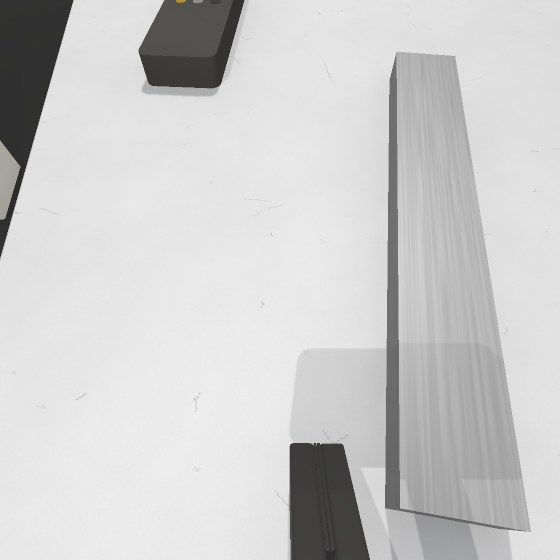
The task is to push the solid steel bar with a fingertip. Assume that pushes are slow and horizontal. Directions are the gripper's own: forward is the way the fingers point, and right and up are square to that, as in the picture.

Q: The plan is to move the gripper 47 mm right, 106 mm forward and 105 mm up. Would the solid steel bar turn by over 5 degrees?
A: No.
